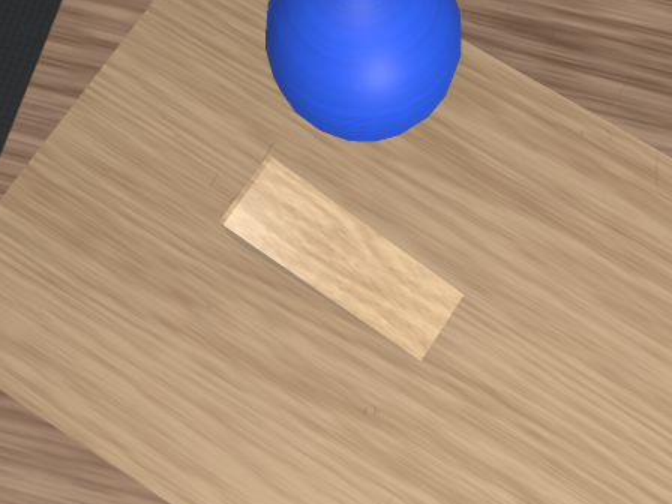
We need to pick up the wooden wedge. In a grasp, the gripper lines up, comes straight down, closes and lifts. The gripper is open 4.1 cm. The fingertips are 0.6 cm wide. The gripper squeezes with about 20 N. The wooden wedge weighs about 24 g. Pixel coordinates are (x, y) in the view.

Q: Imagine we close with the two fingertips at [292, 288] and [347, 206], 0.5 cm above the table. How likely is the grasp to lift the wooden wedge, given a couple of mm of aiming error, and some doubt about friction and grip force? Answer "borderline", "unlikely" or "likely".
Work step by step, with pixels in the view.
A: Way in: clear.
The fingers overlap it by 1.2 cm from their tips.
Width at the pads: 3.1 cm
Once gripped, the pads press on it head-on.
Weight: about 24 g
Center of mass: [321, 246], 0.1 cm horizontally from the middle of where it's gripped
The pads can hold that.
Answer: likely
